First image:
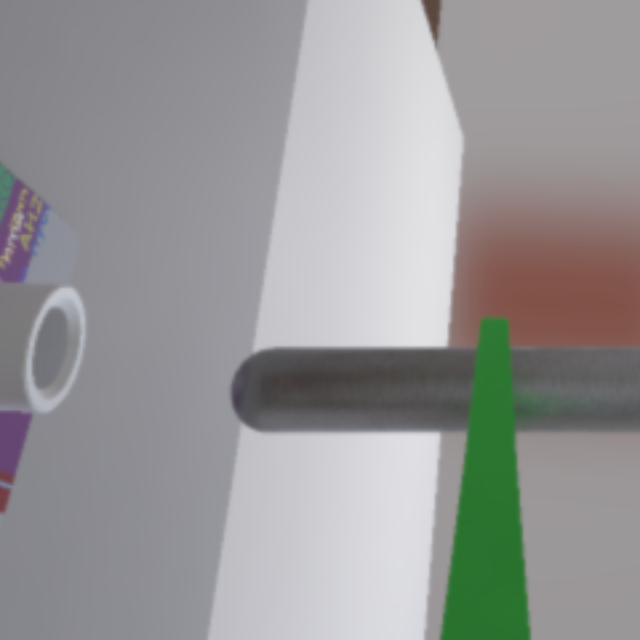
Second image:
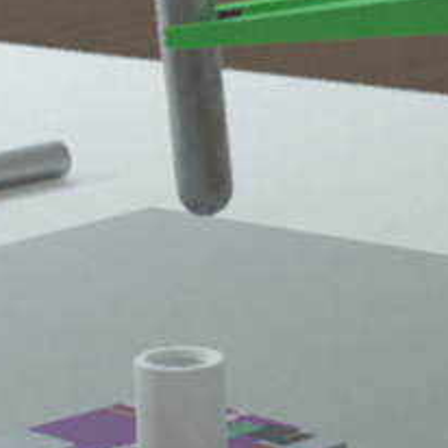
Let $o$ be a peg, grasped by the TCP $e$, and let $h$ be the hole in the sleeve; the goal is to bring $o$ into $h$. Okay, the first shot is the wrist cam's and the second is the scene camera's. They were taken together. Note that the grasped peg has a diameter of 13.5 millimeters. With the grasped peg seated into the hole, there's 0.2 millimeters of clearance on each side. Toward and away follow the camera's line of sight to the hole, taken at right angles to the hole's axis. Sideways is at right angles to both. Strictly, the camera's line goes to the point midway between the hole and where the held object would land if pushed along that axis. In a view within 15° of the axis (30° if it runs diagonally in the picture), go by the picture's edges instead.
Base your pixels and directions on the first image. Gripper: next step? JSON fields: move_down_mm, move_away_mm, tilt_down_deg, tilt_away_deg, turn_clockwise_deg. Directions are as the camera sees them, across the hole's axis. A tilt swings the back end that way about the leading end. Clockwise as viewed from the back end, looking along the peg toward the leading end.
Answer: {"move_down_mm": -5.2, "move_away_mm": 5.4, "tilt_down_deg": 3, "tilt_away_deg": -3, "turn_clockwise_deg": 0}
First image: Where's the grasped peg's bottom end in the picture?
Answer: (232, 389)
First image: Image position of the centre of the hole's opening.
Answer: (57, 347)
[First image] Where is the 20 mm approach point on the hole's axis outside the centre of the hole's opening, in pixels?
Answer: (168, 353)
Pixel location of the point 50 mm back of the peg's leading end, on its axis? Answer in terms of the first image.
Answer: (534, 389)
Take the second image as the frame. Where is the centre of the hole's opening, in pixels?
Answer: (179, 357)
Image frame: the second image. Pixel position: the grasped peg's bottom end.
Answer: (207, 215)
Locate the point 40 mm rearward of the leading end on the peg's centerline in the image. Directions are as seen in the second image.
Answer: (190, 44)
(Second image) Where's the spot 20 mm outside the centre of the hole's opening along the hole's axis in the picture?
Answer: (177, 274)
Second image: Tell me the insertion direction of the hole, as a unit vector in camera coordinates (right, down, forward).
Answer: [0.02, 0.96, 0.27]
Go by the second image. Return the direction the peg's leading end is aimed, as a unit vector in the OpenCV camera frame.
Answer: [0.10, 0.95, 0.28]
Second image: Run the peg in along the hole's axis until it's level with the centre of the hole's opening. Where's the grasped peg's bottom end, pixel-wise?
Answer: (211, 355)
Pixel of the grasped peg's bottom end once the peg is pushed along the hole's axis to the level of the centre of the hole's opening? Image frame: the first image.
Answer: (36, 378)
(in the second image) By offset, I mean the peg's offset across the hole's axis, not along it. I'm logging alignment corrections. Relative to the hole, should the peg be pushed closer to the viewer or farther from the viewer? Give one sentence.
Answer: It should be pushed closer to the viewer.
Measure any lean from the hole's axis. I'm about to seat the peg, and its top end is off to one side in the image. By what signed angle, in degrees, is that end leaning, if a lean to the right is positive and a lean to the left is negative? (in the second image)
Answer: -4.3°
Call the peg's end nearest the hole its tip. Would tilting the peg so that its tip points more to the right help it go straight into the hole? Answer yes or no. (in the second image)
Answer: no
